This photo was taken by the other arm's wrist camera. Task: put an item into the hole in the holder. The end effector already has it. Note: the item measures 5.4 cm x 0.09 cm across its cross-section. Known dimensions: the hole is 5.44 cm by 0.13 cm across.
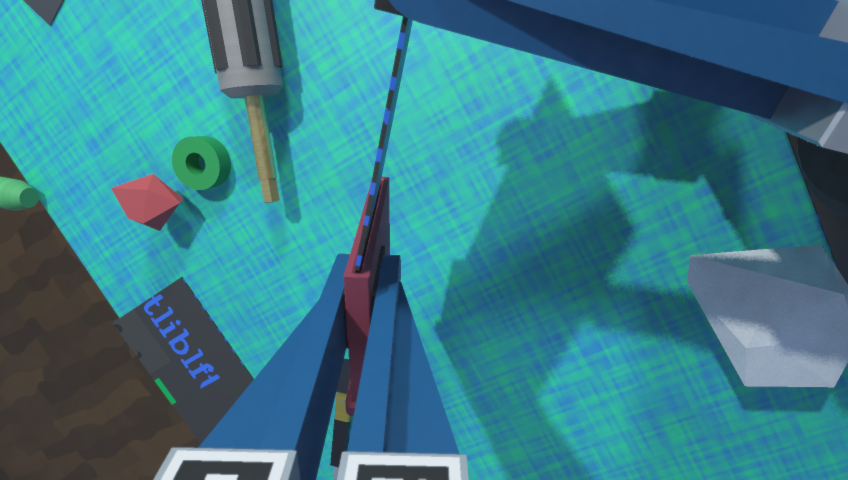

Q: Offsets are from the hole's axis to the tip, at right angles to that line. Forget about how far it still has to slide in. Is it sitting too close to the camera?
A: Yes
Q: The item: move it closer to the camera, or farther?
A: Farther
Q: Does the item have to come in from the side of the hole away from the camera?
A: No
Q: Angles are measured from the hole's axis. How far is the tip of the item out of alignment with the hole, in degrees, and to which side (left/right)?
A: 11 degrees, left
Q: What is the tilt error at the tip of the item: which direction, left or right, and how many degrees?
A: Left, 11°
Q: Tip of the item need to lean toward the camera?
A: Yes
